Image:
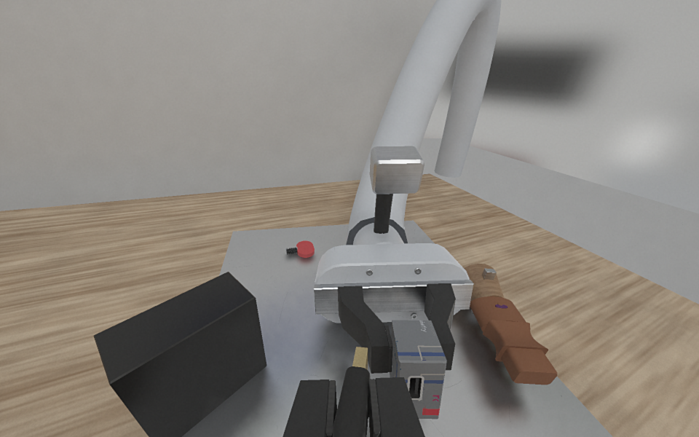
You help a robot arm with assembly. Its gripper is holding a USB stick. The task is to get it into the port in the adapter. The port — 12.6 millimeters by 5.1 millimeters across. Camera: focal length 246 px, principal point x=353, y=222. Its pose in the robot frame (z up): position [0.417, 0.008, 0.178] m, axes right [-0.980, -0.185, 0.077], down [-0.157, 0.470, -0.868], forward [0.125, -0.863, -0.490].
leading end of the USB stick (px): x=361, y=360
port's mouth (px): x=415, y=388
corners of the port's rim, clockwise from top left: x=410, y=377, x=421, y=377, x=419, y=398, x=408, y=398
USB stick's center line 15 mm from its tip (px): x=356, y=394
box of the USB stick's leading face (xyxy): [356, 346, 367, 375]
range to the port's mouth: 13.4 cm
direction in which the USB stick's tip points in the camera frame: [0.14, -0.17, 0.98]
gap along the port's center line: 7.9 mm
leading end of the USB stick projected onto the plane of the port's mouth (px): x=361, y=344
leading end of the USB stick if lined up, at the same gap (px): x=419, y=406
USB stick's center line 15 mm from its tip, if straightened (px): x=362, y=400
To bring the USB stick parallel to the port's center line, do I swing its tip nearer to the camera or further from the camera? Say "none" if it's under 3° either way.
nearer
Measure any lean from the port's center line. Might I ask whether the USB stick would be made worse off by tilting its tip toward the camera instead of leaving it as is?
No
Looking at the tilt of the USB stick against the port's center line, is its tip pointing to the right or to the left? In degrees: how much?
right, 6°
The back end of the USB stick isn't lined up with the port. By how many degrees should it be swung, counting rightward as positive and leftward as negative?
+6°
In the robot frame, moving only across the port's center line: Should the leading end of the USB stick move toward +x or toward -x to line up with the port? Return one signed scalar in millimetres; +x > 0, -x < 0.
-26.1
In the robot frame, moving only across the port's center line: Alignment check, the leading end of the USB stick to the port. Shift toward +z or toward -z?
-z
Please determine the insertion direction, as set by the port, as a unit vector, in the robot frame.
[0.15, -0.97, -0.18]
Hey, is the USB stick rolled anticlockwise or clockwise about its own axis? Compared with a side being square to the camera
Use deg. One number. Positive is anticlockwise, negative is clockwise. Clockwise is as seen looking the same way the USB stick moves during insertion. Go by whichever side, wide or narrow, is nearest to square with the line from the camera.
7
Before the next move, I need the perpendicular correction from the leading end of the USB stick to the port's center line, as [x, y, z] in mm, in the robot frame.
[-26.1, 0.1, -21.6]
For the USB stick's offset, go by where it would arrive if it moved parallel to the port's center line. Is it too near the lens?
Yes
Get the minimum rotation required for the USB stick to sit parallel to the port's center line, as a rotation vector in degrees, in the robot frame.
[-8, -3, 8]
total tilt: 11°
